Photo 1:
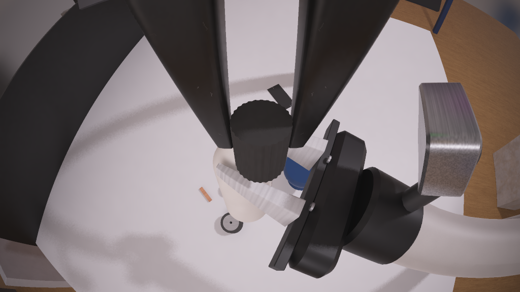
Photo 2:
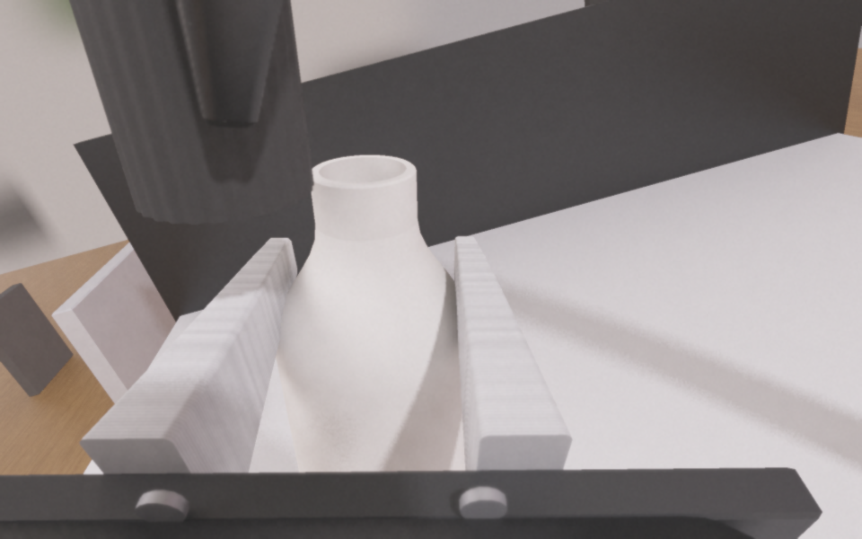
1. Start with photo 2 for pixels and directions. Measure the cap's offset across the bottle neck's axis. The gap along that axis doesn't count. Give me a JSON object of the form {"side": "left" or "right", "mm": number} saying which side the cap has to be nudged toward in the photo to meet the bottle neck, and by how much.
{"side": "right", "mm": 21}
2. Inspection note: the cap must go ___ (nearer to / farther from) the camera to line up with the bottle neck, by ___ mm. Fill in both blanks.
Farther from, 15 mm
